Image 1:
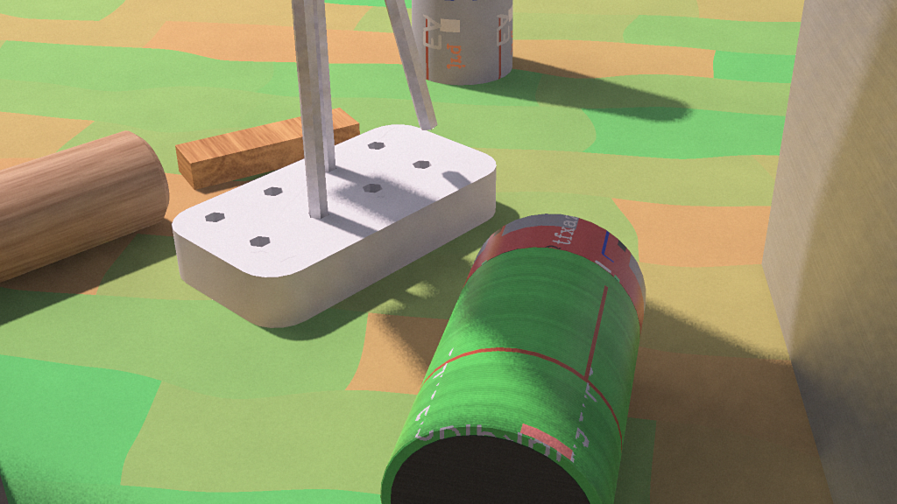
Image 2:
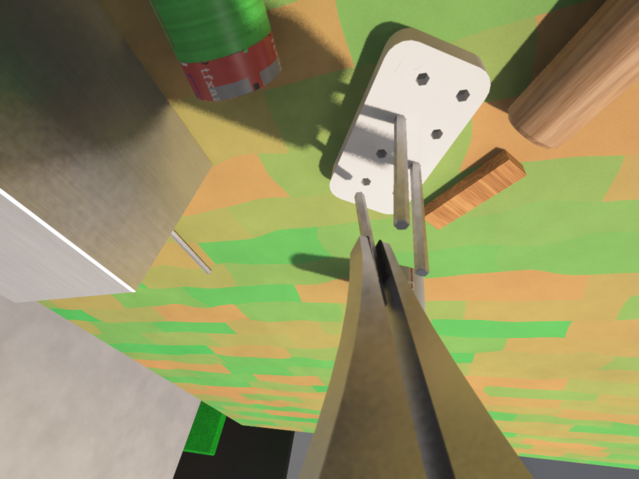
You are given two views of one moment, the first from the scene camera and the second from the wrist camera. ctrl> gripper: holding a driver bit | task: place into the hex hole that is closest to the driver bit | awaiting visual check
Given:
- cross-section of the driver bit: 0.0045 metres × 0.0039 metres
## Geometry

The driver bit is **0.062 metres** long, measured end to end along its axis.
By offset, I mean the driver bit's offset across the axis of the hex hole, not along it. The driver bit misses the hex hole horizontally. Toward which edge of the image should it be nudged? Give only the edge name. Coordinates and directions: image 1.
left
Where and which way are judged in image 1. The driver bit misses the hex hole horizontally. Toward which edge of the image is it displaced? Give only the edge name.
right
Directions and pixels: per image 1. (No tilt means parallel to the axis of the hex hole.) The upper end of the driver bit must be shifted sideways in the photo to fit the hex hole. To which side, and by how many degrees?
Right, 12.5°
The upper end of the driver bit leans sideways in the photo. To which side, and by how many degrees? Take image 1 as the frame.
Left, 12.5°
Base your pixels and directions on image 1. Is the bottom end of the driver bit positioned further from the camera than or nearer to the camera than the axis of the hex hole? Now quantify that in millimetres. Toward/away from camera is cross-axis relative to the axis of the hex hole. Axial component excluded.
1.7 mm nearer
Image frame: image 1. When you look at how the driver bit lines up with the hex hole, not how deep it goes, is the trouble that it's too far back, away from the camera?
No
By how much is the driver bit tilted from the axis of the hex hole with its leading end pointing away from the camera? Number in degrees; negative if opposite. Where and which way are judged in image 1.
5.5
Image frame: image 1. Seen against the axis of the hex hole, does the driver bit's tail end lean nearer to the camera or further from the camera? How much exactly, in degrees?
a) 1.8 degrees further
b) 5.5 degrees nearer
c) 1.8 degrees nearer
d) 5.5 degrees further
b
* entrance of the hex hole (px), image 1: (422, 164)
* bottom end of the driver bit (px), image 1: (428, 126)
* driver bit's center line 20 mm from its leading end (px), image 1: (407, 49)
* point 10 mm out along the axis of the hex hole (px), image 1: (421, 126)
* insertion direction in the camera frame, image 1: [0.01, 0.86, 0.51]
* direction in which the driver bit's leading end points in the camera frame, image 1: [0.22, 0.78, 0.58]
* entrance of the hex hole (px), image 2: (365, 181)
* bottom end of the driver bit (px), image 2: (359, 195)
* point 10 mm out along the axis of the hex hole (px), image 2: (364, 196)
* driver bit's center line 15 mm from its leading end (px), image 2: (362, 214)
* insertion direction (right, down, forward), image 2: [0.15, -0.74, 0.65]
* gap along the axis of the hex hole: 10.7 mm
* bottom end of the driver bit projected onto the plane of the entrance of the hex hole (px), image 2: (360, 180)
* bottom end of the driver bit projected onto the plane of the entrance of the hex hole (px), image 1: (429, 167)
